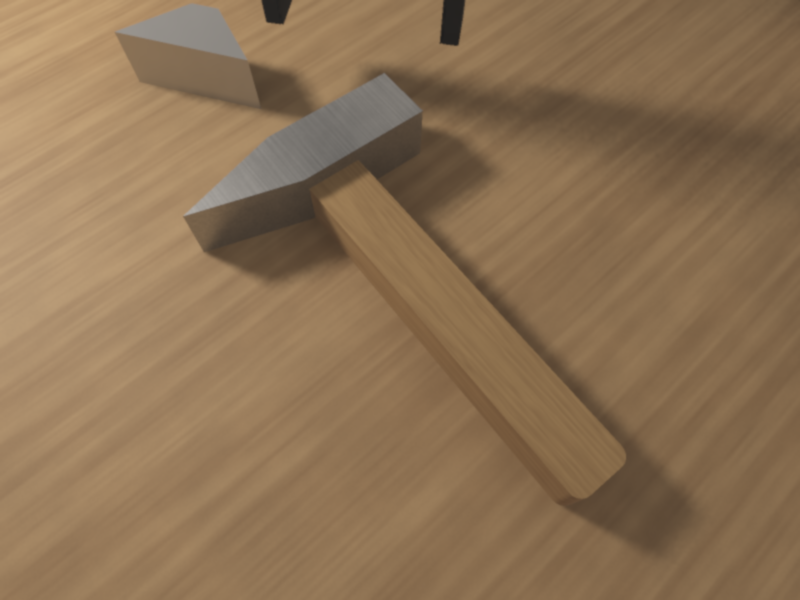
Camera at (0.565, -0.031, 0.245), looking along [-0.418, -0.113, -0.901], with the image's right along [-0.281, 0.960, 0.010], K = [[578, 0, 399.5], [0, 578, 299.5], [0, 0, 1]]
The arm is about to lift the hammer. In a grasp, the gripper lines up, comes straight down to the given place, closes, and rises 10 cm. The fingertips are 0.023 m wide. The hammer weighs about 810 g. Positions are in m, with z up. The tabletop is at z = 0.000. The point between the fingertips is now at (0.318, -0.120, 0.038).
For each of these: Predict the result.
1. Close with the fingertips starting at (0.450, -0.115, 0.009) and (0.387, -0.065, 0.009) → It's held firmly, and lifts cleanly.
